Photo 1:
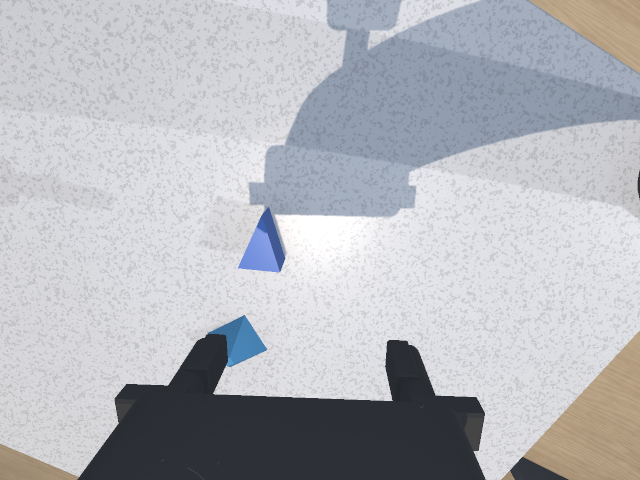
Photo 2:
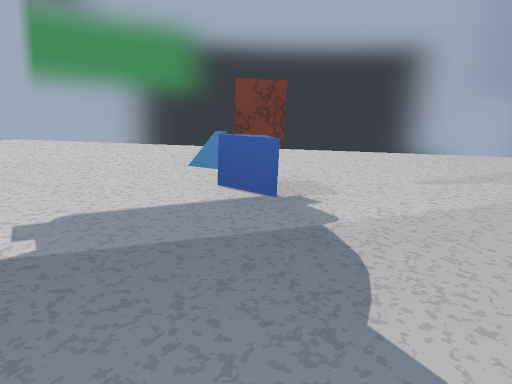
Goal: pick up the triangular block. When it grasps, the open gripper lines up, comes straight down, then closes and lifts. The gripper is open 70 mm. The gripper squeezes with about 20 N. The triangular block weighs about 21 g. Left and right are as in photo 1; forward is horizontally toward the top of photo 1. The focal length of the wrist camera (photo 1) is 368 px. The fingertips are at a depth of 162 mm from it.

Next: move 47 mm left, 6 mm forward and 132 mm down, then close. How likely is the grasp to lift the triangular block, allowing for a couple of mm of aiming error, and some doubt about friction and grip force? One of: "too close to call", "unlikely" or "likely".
likely

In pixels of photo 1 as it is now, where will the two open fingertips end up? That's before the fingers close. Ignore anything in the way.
(214, 244) and (303, 246)
